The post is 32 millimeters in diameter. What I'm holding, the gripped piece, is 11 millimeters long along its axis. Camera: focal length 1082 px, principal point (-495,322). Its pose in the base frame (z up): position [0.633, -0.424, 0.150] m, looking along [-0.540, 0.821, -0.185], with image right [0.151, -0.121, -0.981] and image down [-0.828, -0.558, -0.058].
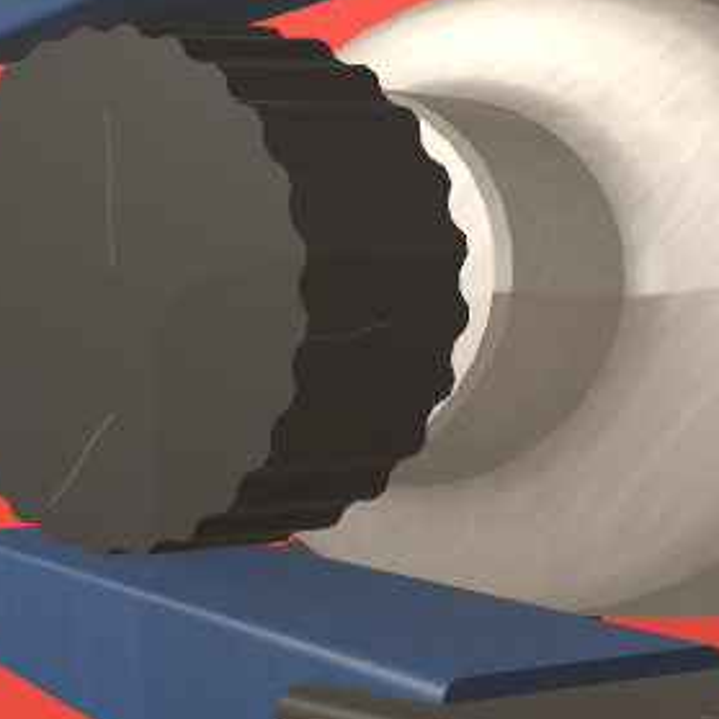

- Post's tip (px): (290,284)
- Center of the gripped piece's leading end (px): (199,287)
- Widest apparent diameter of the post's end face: 386 px
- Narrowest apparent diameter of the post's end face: 339 px
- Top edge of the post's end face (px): (316,94)
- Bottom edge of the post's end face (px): (265,468)
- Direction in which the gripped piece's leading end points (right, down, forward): [0.98, -0.04, 0.20]
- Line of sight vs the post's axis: 44 degrees
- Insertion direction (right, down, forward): [0.98, 0.06, 0.18]
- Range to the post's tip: 10.9 cm
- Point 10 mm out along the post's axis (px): (184,276)
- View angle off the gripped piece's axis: 46 degrees
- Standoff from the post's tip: 12.1 mm
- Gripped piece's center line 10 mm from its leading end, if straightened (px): (83,278)
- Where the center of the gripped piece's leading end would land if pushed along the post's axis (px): (333,297)
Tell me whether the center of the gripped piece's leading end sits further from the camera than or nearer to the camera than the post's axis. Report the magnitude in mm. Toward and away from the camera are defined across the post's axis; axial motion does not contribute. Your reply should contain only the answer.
3.8 mm nearer
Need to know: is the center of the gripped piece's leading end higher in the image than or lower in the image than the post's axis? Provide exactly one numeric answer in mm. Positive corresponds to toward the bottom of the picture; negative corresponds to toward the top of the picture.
0.8
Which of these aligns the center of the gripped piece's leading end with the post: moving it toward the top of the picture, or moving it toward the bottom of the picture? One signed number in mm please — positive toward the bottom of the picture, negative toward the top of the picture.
-0.8
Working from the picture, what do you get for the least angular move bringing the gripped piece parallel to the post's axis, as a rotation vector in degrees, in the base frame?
[-4, 4, 0]
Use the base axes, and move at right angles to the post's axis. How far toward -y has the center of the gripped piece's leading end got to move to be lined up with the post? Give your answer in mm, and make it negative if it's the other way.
-3.7
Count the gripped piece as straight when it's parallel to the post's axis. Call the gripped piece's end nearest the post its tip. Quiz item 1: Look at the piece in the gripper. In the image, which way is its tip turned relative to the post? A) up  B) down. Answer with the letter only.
A
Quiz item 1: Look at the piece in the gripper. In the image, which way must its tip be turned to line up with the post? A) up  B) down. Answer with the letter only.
B
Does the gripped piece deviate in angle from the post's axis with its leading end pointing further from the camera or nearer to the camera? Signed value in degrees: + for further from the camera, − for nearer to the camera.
1
